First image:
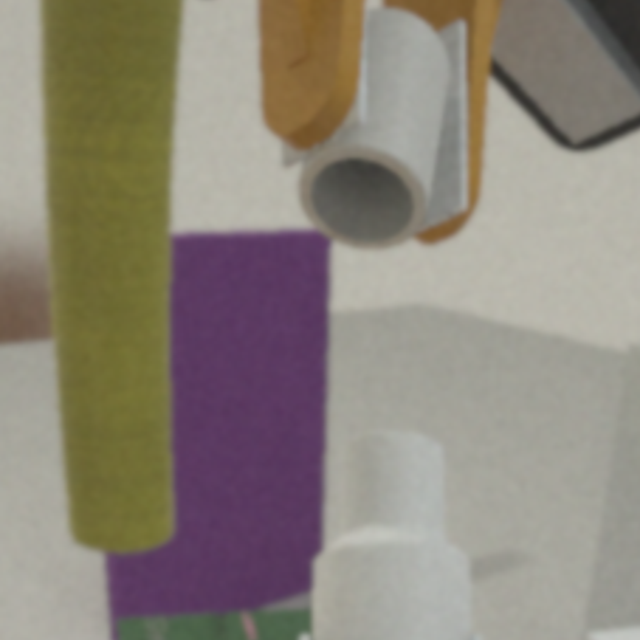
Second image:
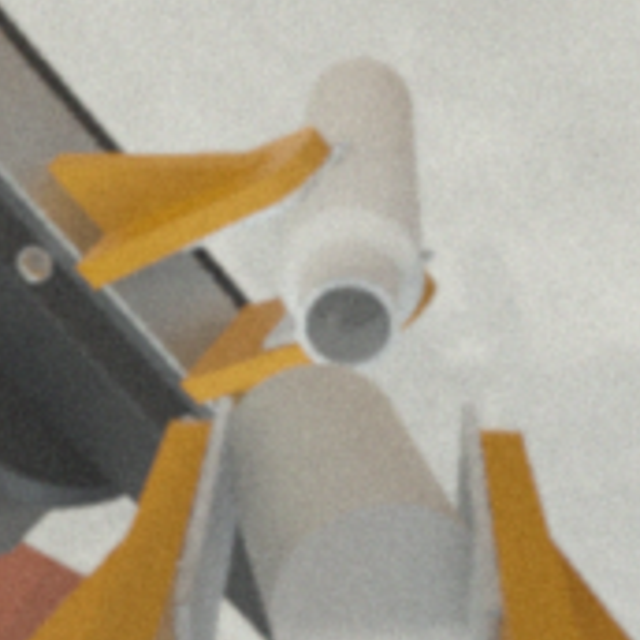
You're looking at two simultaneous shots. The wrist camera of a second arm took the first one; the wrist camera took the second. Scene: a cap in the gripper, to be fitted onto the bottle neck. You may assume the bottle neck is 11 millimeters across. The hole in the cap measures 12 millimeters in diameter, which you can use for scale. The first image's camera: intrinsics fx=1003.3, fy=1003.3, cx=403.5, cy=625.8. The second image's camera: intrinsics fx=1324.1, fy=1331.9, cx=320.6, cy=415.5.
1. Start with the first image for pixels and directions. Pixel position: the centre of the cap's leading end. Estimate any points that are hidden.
[362, 202]
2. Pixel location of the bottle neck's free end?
[392, 450]
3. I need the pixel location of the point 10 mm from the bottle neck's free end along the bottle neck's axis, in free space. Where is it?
[393, 364]
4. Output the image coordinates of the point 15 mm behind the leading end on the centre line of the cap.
[380, 111]
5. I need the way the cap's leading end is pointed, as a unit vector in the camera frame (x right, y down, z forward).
[-0.13, 0.90, -0.41]
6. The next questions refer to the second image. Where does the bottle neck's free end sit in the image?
[347, 325]
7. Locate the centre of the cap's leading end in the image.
[311, 445]
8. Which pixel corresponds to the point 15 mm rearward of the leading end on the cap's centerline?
[352, 540]
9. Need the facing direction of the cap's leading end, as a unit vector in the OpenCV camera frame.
[-0.21, -0.44, 0.88]
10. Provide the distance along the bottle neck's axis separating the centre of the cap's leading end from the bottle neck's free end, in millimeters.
30.0
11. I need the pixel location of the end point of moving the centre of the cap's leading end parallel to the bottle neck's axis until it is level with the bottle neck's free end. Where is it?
[325, 299]
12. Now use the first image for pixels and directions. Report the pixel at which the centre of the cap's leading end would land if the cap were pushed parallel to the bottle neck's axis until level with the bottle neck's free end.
[358, 449]
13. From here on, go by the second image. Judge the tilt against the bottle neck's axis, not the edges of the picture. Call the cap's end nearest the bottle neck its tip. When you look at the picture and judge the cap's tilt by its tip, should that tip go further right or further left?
The tip should go further right.
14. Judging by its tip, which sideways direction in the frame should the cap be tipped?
Right
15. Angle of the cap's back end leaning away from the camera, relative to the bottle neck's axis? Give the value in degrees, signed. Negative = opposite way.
-3
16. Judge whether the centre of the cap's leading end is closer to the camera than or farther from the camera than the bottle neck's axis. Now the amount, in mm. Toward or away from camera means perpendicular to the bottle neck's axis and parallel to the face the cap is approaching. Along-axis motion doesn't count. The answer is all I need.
2.7 mm closer
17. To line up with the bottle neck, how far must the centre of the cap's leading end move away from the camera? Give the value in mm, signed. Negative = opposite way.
2.7
